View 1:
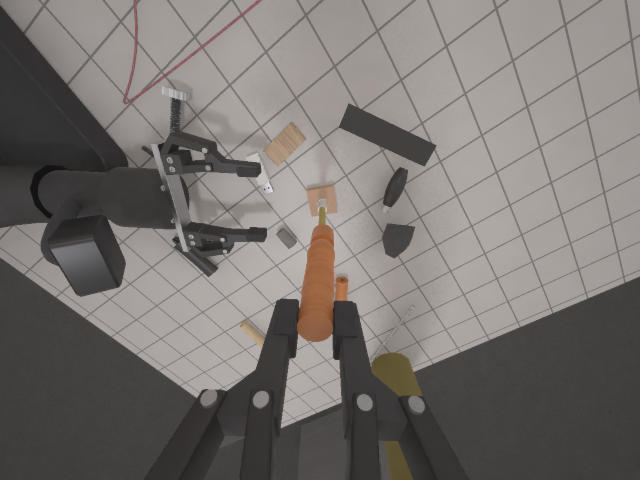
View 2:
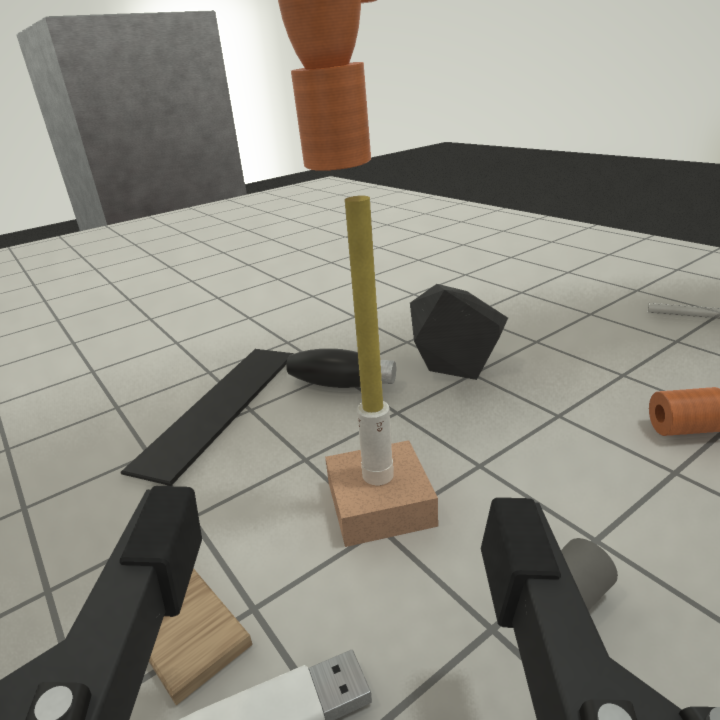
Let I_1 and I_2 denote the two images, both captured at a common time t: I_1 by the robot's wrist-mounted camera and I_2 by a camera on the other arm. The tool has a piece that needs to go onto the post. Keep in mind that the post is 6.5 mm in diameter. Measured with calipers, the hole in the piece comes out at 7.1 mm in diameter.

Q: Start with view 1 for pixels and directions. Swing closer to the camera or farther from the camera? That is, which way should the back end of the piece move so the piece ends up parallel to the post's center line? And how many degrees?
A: Farther, 1°
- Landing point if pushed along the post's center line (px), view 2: [340, 199]

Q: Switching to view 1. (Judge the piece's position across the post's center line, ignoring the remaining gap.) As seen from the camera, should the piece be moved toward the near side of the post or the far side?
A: far

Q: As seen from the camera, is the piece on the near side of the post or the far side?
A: near
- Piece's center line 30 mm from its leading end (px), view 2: [322, 21]
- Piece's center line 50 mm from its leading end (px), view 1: [320, 266]

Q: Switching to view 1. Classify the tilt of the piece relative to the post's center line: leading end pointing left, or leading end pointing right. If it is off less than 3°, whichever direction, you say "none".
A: none
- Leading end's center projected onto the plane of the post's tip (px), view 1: [322, 229]
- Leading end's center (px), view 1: [322, 234]
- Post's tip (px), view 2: [357, 198]
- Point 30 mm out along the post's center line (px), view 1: [322, 251]
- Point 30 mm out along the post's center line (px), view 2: [347, 66]
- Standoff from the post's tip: 9.0 mm
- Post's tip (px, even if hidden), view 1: [322, 234]
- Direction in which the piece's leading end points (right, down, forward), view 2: [0.10, 0.85, 0.51]

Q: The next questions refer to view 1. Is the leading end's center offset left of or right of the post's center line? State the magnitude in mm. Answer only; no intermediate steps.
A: Right, 0.6 mm
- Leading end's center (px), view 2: [337, 162]

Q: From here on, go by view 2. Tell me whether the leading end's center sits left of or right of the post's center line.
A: Left

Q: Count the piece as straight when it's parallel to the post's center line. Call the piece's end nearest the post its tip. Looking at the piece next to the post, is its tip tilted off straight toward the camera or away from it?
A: Its tip is tilted off away from the camera.
